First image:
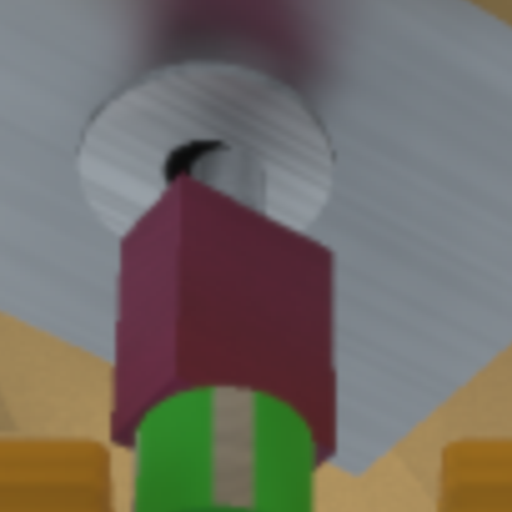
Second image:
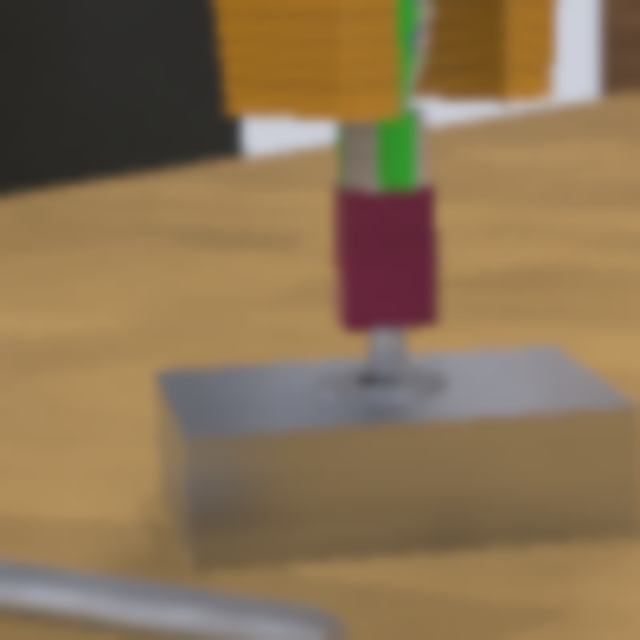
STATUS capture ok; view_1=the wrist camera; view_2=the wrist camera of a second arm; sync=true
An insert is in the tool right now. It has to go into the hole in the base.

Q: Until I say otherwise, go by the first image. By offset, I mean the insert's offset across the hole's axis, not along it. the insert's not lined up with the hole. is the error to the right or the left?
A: to the right
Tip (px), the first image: (228, 173)
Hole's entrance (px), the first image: (205, 171)
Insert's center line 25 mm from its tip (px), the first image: (223, 446)
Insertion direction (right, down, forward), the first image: [0.00, -0.79, 0.61]
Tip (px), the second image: (389, 377)
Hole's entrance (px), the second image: (380, 380)
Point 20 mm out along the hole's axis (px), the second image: (375, 227)
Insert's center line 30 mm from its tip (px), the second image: (381, 145)
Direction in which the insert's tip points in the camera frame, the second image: [0.02, 0.95, 0.31]
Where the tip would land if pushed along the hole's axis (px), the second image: (389, 378)
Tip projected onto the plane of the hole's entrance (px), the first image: (228, 172)
